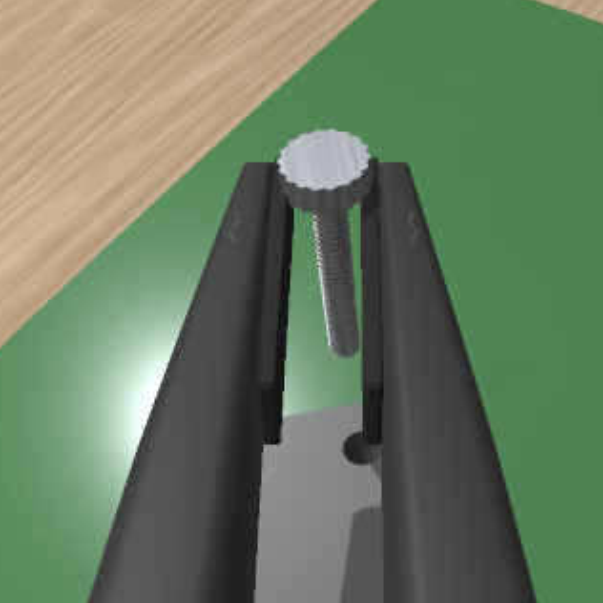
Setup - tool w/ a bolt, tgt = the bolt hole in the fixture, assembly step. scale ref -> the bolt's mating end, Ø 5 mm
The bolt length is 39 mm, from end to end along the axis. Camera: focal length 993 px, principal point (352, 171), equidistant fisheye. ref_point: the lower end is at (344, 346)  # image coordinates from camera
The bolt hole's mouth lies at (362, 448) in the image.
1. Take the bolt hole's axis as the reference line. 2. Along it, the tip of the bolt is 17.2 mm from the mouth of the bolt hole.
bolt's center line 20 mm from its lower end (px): (334, 259)
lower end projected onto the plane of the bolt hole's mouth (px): (352, 404)
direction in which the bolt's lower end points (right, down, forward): [0.06, 0.74, 0.66]
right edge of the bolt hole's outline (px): (381, 445)
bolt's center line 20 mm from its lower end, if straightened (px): (333, 265)
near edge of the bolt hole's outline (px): (364, 464)
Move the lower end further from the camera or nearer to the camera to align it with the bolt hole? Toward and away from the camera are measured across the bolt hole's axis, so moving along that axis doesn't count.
nearer
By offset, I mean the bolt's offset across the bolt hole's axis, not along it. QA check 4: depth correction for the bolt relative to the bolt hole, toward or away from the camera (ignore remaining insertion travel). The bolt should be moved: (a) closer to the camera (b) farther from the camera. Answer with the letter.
a
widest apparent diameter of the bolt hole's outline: 39 px
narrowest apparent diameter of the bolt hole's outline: 34 px
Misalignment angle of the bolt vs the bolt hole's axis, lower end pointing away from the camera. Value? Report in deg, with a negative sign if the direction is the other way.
-2.8
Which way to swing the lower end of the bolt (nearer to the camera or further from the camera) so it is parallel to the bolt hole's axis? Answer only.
further
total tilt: 3.0 degrees
